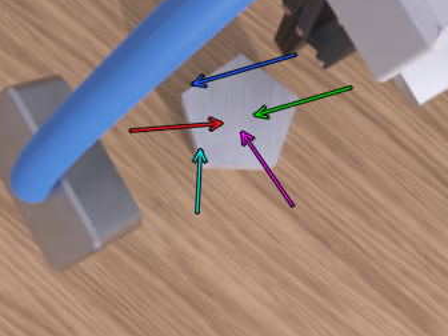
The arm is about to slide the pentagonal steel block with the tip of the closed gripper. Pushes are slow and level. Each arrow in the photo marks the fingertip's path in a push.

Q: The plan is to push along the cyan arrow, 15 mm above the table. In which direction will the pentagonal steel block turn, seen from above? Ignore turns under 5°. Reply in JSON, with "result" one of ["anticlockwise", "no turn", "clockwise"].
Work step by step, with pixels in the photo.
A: The push goes from (197, 212) to (200, 150).
In the photo, it goes mostly up.
The center of mass is at (236, 119).
The push's line passes left of the center of mass.
Pushing up, left of the center of mass, turns it clockwise.
Answer: {"result": "clockwise"}
